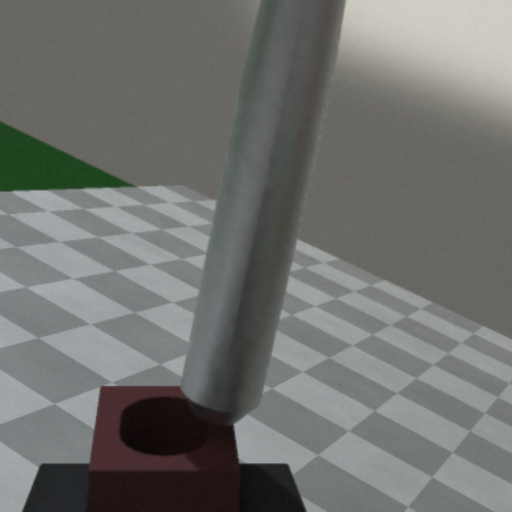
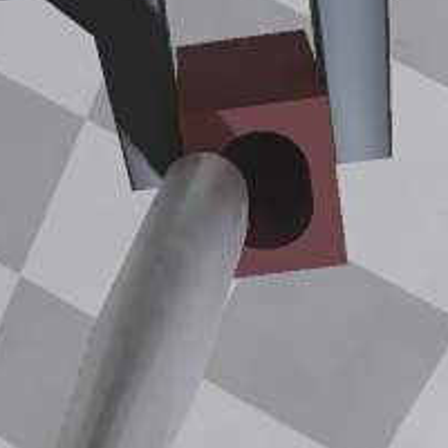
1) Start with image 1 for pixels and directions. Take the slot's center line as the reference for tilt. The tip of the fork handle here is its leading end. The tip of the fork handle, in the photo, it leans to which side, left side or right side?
left
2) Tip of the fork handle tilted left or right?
Left
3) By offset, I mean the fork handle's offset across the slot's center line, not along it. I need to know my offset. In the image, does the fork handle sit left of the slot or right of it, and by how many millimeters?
Right of it, 8 mm
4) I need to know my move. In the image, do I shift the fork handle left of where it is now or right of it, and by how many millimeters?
Left of it, 8 mm
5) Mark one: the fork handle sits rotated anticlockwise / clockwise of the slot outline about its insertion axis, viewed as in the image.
clockwise
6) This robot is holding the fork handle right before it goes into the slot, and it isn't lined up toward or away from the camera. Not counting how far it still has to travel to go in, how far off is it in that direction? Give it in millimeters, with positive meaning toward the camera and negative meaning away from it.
+1 mm
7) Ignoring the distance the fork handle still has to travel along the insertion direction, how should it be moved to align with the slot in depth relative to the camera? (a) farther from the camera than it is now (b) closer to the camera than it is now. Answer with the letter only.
a
